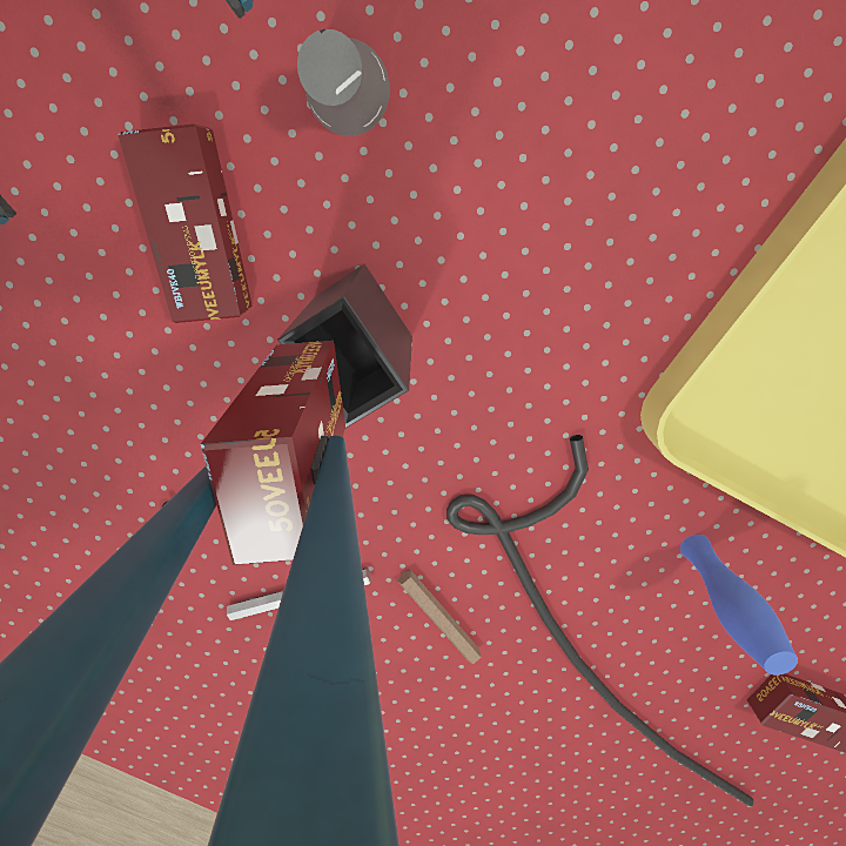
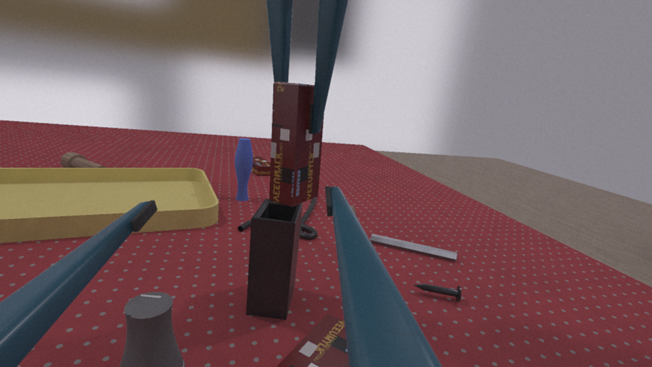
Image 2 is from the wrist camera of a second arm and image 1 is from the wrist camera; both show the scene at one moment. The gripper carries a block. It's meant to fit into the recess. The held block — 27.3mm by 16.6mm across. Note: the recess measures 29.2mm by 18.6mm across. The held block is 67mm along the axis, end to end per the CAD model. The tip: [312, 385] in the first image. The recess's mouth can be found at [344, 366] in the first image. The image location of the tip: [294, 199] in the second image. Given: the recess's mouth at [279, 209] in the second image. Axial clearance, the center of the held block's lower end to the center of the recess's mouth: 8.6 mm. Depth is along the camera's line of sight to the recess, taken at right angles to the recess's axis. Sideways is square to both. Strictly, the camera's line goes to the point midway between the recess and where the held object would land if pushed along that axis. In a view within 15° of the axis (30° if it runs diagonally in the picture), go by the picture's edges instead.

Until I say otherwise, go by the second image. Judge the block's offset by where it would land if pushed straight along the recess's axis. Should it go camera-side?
No.
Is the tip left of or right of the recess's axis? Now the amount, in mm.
8.7 mm right
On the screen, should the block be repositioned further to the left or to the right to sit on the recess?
It should be repositioned further to the left.
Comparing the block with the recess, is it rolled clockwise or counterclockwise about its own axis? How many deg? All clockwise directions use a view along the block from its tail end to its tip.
28° clockwise
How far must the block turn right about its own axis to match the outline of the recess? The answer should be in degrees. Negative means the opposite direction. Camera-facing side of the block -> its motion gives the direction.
28
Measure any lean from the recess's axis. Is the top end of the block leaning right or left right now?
Left
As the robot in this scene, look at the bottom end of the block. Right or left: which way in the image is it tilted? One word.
right
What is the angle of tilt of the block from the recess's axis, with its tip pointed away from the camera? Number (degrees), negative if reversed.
-1
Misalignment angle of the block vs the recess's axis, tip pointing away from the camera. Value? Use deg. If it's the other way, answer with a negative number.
-1
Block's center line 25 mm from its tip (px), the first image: [298, 418]
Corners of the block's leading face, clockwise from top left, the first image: [280, 346], [331, 342], [342, 421], [295, 425]
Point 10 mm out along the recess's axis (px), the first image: [339, 376]
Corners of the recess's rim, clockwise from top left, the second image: [269, 200], [297, 203], [290, 220], [258, 216]
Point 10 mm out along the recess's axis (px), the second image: [280, 194]
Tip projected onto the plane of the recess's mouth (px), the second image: [293, 212]
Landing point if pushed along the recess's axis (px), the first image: [317, 375]
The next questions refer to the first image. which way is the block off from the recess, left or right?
left
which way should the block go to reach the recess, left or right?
right
